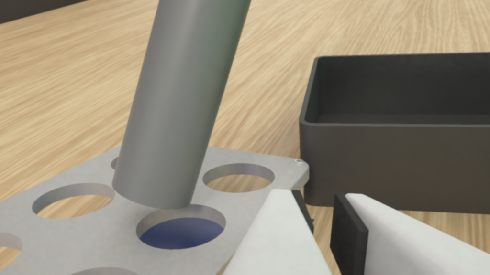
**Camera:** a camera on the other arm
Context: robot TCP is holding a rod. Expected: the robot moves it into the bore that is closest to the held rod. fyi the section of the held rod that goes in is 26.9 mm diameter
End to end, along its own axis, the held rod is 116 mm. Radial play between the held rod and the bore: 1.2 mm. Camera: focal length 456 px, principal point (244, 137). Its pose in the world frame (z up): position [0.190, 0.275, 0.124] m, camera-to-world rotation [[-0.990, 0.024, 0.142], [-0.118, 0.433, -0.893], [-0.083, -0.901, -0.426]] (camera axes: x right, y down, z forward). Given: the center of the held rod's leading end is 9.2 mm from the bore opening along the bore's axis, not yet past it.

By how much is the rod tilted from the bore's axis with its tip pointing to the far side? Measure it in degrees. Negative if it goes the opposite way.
-3
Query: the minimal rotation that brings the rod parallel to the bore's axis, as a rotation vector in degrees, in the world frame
[-9, 18, 2]
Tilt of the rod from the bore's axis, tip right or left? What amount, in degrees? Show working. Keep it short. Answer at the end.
Tip at (152, 191)
50 mm back along its center line: (193, 45)
If it were straight, that would be at (136, 39)
The difference has a component of 56.4 px right
At about 3.32 px/mm, that's 56.4 / 3.32 = 17.0 mm
Its back end leans asin(17.0 / 50) = 20° that way, so its tip points left
Answer: 20° left
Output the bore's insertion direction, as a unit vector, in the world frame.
[0.04, 0.11, -0.99]
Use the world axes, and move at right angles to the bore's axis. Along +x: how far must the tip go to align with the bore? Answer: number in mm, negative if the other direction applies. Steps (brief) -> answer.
Move right ≈ 8.4 mm, along [-0.94, -0.32, -0.07]
Move to the far side ≈ -8.5 mm, along [0.32, -0.94, -0.10]
x: 8.4 × -0.94 + -8.5 × 0.32 = -10.6 mm
Answer: -10.6
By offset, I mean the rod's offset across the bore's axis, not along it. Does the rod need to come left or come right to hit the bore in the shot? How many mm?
Right, 8.4 mm
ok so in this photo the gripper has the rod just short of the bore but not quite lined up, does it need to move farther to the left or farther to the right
farther to the right
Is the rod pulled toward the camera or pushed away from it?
pushed
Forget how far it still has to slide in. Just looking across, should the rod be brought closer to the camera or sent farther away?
closer
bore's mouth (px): (181, 224)
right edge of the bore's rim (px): (225, 219)
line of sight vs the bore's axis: 61°
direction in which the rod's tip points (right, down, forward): [-0.29, 0.94, 0.20]
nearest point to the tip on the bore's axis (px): (179, 199)
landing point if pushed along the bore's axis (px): (154, 215)
